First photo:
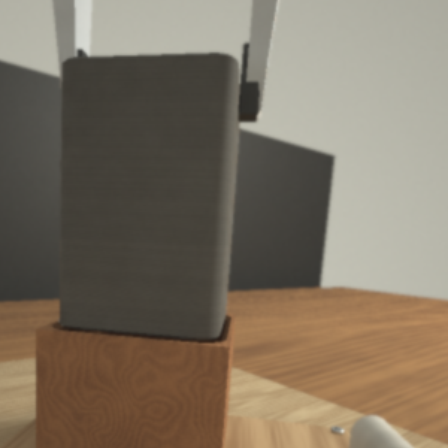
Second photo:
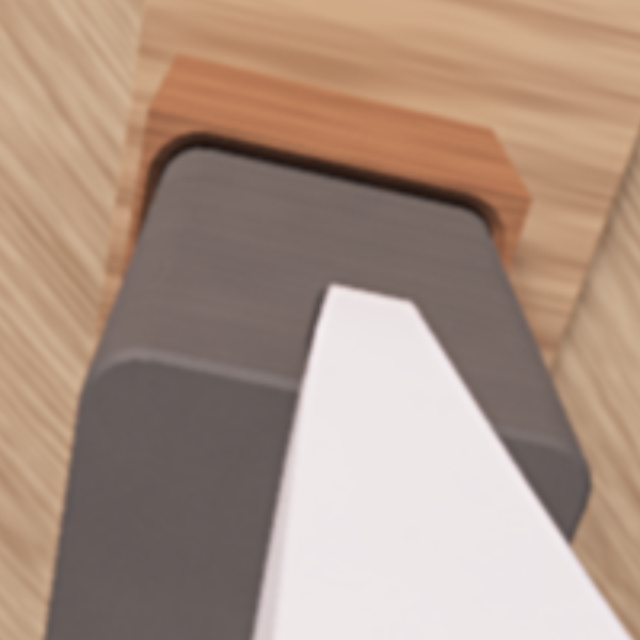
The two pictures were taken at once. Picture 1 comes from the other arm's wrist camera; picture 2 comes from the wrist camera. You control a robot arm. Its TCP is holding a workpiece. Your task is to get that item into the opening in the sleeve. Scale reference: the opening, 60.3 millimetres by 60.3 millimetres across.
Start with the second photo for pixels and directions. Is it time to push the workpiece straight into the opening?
Yes. It's lined up and straight, so slide it straight in.
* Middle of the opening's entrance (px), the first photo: (150, 320)
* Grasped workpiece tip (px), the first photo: (150, 320)
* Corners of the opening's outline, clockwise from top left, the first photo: (49, 328), (104, 304), (227, 314), (219, 343)
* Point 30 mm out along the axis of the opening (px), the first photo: (154, 246)
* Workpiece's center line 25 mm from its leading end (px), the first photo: (153, 259)
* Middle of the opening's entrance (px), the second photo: (298, 337)
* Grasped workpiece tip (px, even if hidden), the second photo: (298, 337)
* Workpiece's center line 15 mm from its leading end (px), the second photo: (297, 369)
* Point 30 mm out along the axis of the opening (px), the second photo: (297, 406)
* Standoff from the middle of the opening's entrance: 0.1 mm
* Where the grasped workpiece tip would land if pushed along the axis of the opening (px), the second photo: (298, 337)
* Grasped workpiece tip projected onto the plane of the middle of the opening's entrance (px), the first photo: (150, 320)
